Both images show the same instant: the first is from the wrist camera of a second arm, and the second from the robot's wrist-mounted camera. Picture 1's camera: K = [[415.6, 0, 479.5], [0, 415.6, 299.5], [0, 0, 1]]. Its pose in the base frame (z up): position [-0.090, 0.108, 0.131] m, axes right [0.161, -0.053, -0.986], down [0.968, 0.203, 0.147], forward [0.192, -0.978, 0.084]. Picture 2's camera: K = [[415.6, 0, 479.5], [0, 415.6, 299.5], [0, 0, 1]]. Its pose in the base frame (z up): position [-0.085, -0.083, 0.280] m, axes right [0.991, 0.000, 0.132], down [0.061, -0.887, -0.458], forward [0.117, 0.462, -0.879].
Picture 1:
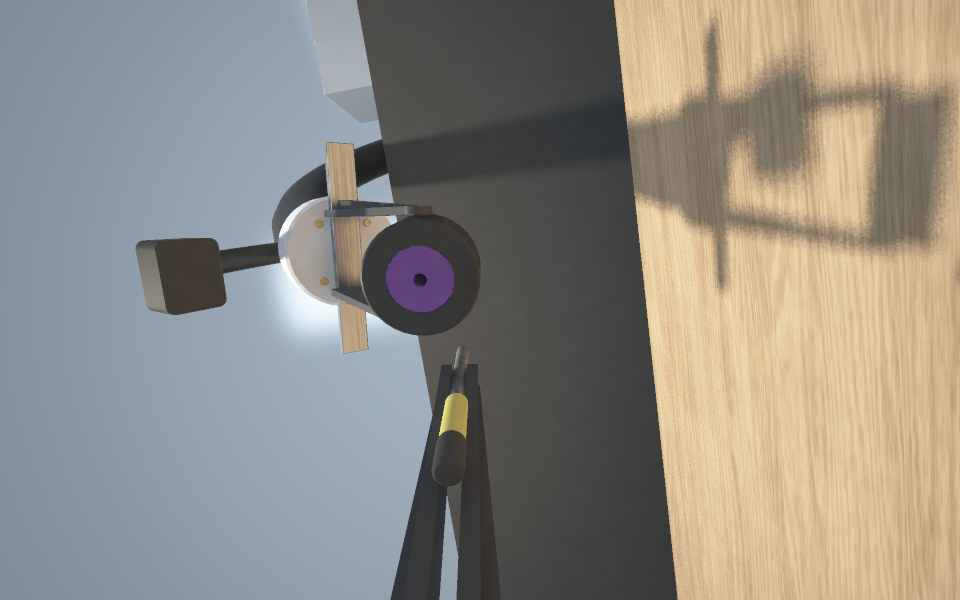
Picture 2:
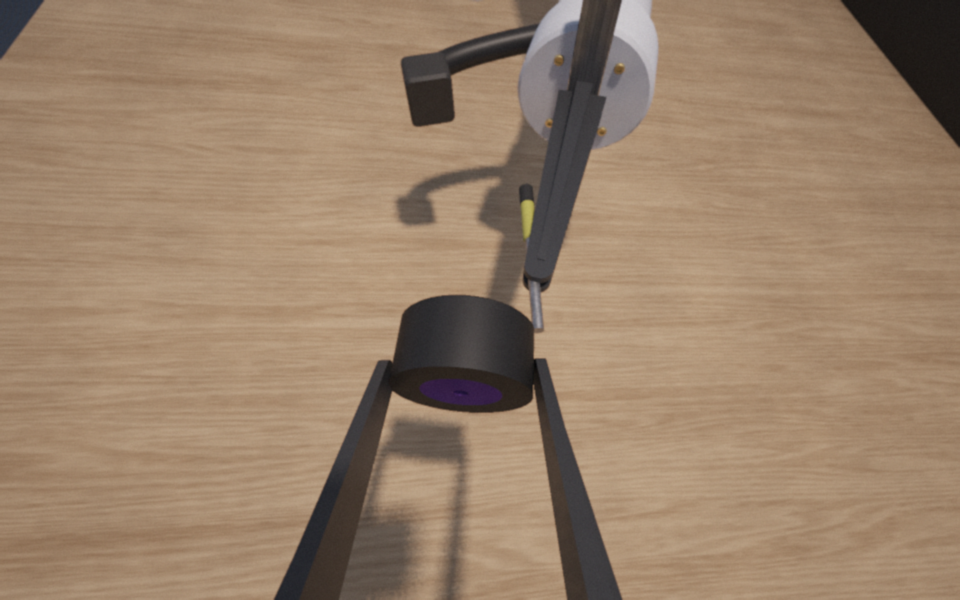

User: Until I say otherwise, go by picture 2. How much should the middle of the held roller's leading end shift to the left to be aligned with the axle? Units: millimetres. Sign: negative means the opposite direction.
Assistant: -23.0
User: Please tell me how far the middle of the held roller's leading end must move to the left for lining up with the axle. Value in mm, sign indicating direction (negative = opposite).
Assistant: -23.0
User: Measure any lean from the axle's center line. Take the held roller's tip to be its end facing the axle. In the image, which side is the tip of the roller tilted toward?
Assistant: Right
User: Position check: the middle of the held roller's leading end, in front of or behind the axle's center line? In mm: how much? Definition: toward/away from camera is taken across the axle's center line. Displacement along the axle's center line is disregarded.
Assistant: In front, 15.7 mm
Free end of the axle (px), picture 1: [463, 351]
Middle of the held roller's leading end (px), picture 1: [420, 280]
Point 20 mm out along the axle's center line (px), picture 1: [465, 335]
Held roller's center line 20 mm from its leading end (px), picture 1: [427, 267]
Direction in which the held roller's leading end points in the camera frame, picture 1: [-0.01, 0.28, -0.96]
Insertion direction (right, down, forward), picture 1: [0.00, 0.19, -0.98]
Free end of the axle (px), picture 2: [538, 330]
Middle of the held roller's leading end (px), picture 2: [467, 327]
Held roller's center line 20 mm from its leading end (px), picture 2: [461, 389]
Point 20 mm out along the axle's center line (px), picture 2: [543, 386]
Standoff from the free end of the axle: 5.6 mm
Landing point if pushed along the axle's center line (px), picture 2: [467, 311]
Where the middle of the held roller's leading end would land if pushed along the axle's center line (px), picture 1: [417, 282]
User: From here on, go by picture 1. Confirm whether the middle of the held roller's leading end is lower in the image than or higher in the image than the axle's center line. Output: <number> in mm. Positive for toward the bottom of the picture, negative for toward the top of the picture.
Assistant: -23.6
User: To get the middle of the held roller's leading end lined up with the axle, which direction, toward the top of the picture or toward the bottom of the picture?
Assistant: Down
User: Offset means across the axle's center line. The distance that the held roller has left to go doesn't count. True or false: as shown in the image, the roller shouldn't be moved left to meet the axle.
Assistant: True
